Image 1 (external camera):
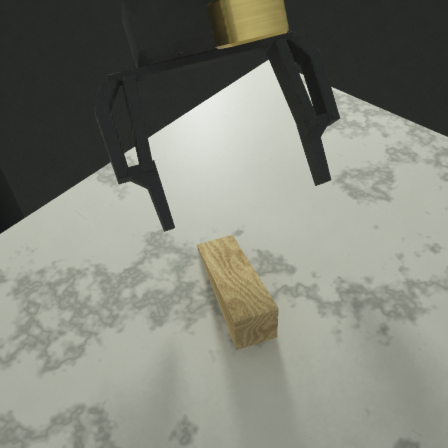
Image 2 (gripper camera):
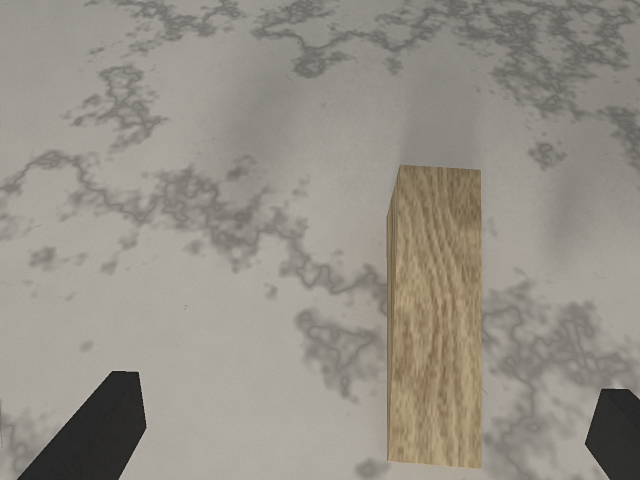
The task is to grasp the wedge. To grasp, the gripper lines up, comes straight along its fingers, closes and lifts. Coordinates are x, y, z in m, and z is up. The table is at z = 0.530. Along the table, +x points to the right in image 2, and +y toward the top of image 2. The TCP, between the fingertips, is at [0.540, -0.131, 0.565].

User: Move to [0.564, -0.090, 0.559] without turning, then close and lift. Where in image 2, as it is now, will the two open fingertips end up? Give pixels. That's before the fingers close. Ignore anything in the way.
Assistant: [269, 252] and [621, 263]

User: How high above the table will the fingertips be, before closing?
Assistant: 0.029 m

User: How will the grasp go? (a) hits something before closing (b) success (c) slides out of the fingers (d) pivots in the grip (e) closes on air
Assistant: e
